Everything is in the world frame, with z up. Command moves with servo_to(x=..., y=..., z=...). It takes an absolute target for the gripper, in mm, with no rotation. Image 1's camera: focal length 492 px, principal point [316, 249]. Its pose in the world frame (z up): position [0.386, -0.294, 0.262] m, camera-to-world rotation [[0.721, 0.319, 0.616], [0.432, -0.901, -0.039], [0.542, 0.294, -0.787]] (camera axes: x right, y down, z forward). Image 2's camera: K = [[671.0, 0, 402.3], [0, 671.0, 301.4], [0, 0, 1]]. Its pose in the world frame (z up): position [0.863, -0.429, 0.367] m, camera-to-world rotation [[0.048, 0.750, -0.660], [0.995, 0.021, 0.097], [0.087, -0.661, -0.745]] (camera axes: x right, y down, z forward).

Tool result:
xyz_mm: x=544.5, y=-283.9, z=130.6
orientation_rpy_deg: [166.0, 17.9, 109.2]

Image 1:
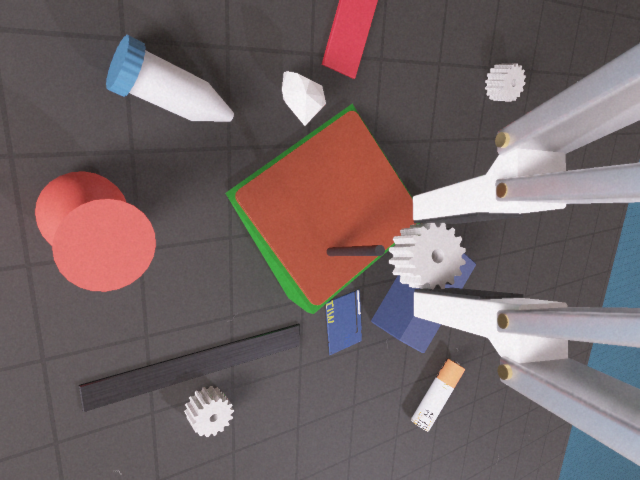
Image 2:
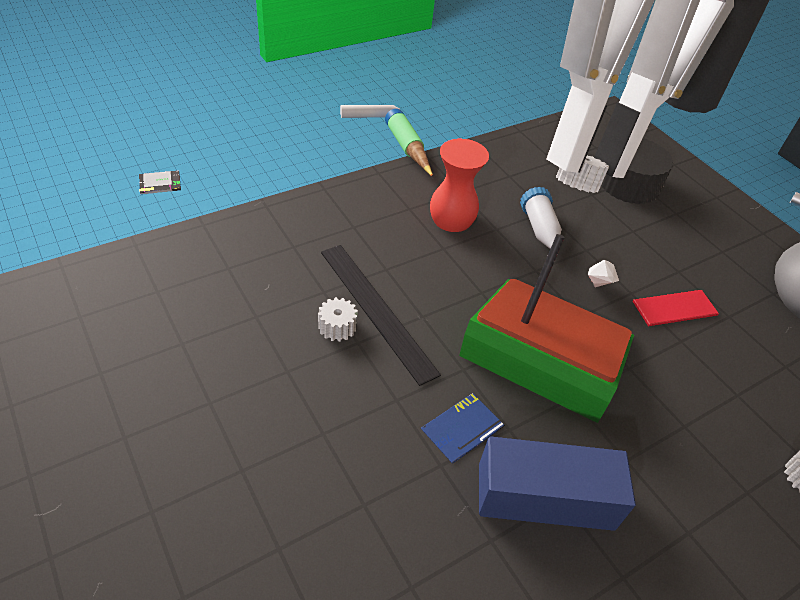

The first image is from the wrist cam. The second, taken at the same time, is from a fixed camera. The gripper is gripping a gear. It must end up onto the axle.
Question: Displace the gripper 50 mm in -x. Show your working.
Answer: Now at x=544.5, y=-283.9, z=130.6
Move by x=-50.0, y=0.0, z=0.0
x: 544.5 - 50.0 = 494.5
y: -283.9 + 0.0 = -283.9
z: 130.6 + 0.0 = 130.6
Final answer: servo_to(x=494.5, y=-283.9, z=130.6)
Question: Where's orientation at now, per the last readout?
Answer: [166.0, 17.9, 109.2]
